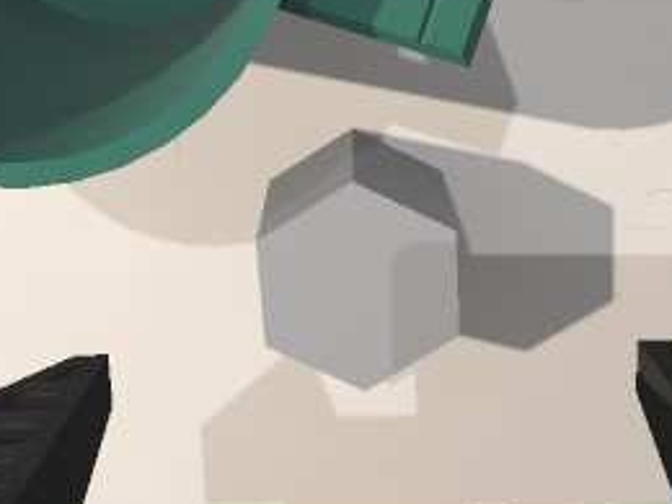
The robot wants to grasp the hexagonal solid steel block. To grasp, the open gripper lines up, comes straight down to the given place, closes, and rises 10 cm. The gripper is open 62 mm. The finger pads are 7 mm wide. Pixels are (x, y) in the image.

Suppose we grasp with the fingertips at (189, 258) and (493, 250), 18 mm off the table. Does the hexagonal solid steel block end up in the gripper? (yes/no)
yes
